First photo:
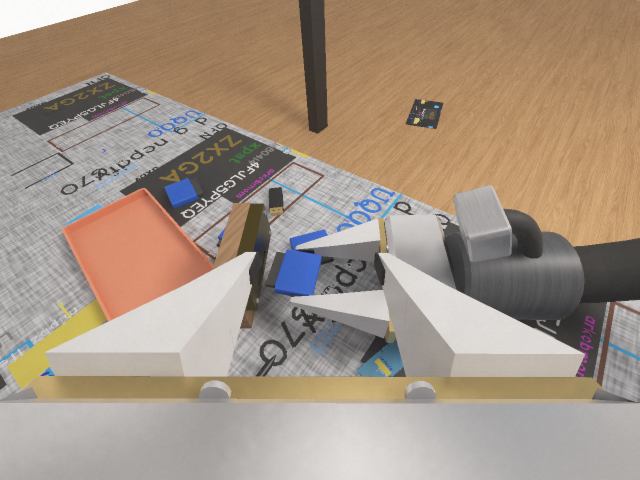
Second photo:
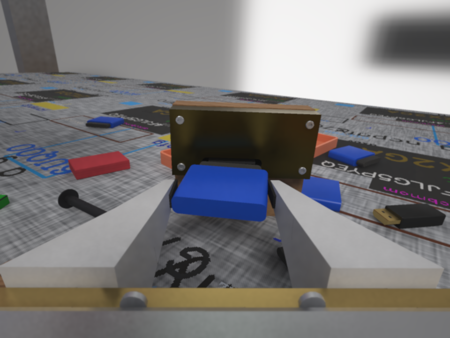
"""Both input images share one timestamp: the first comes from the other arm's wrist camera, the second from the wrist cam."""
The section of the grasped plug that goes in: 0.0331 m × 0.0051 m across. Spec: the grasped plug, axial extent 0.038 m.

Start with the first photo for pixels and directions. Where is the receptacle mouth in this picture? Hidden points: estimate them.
(261, 267)

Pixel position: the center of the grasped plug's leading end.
(271, 268)

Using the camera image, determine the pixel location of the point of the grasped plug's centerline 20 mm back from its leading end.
(295, 272)

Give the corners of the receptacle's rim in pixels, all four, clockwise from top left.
(264, 249), (265, 253), (259, 287), (257, 283)

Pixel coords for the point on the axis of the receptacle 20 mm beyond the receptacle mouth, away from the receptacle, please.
(286, 267)

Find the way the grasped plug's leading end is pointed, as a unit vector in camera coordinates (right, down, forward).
[-0.98, -0.17, 0.09]

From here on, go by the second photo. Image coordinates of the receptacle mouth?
(231, 162)

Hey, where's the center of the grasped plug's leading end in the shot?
(230, 167)

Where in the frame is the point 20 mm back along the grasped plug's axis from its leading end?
(224, 186)

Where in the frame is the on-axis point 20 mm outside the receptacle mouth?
(233, 177)

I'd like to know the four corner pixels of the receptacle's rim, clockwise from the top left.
(202, 157), (261, 159), (260, 168), (202, 166)

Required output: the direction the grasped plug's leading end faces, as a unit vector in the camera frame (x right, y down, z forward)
[0.15, -0.46, 0.88]

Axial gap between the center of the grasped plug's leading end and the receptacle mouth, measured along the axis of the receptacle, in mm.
8 mm

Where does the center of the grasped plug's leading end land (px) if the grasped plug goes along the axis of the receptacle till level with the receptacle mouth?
(229, 161)

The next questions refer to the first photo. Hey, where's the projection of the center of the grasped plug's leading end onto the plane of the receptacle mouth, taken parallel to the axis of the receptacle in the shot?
(261, 268)

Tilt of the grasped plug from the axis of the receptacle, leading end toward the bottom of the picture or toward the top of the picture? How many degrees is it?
10 degrees up

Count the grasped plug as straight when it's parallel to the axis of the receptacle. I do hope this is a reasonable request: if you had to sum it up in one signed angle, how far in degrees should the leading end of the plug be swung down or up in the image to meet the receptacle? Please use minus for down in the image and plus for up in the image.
-10°

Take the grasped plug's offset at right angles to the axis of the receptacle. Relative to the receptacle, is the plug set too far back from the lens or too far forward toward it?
Too far forward toward the lens, 1 mm.

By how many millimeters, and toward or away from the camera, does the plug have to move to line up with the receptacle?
1 mm away from the camera.
